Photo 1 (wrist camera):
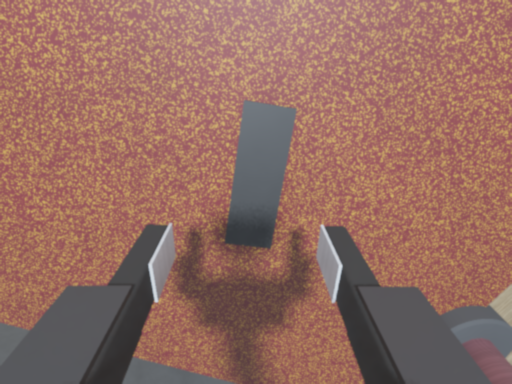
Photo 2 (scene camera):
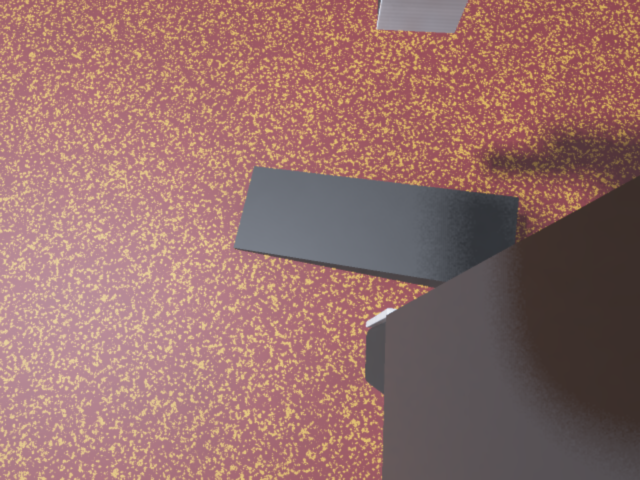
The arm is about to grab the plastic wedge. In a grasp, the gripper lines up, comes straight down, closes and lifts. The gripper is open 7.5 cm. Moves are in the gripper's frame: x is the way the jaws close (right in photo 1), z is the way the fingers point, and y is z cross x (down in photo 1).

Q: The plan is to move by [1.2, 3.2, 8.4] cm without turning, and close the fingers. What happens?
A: It's held firmly, and lifts cleanly.

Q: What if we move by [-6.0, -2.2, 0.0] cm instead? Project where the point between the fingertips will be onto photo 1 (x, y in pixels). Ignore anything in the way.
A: [121, 200]

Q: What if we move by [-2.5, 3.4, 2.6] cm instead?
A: [207, 260]

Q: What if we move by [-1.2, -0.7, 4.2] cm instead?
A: [228, 194]

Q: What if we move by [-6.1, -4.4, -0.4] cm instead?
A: [107, 159]

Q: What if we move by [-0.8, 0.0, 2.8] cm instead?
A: [234, 213]

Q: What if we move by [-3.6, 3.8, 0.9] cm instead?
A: [186, 283]

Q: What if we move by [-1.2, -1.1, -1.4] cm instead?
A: [219, 238]
